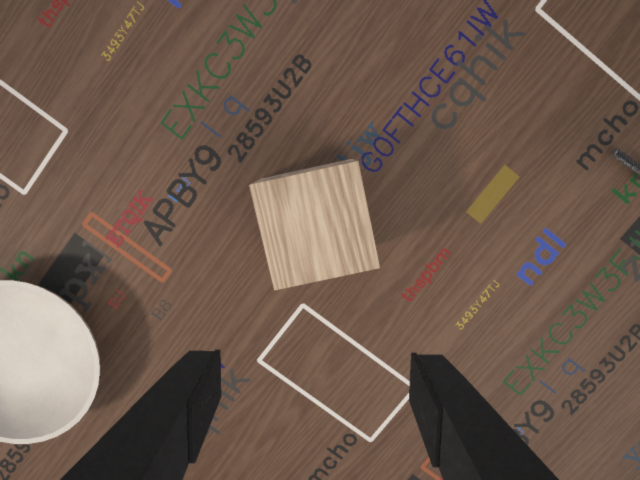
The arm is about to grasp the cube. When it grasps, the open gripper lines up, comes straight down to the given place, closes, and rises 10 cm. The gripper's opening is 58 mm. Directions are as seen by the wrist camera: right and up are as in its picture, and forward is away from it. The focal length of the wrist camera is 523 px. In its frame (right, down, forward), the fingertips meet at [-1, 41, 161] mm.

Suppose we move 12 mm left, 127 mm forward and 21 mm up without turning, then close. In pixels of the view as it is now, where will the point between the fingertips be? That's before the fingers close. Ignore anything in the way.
[296, 277]

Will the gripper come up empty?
Yes
